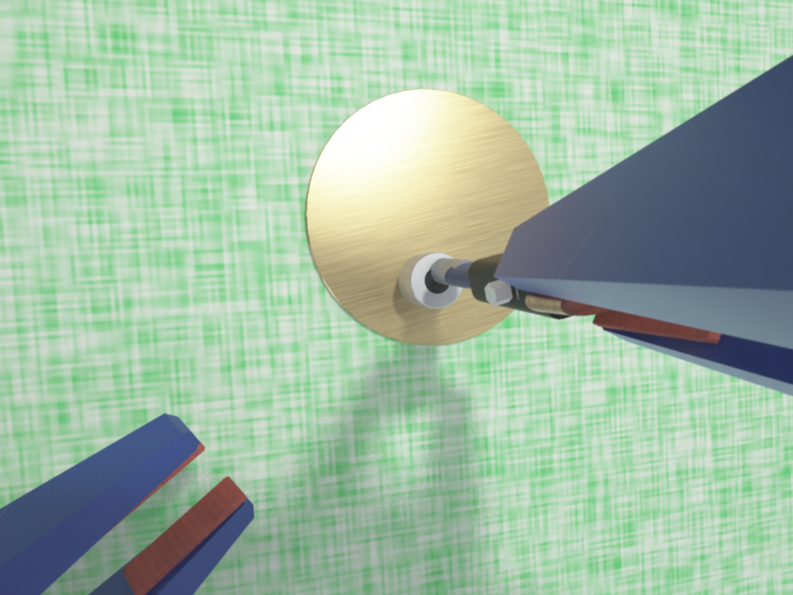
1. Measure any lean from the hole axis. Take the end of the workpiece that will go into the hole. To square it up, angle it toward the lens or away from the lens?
Away from the lens
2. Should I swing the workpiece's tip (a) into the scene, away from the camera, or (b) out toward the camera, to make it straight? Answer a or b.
a
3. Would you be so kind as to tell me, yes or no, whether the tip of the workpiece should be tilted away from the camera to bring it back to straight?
Yes
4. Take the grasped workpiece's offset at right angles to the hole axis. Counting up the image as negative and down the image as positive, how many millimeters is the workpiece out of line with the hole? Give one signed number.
-2.9 mm
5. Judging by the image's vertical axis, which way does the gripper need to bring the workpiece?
Down
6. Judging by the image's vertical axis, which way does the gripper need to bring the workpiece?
Down
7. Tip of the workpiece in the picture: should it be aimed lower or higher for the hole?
lower
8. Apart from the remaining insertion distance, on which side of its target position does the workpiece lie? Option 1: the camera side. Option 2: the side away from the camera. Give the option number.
2
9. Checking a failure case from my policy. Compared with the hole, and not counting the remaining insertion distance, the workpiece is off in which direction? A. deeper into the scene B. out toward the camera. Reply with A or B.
A
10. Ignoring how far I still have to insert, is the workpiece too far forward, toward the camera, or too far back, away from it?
It's too far back.
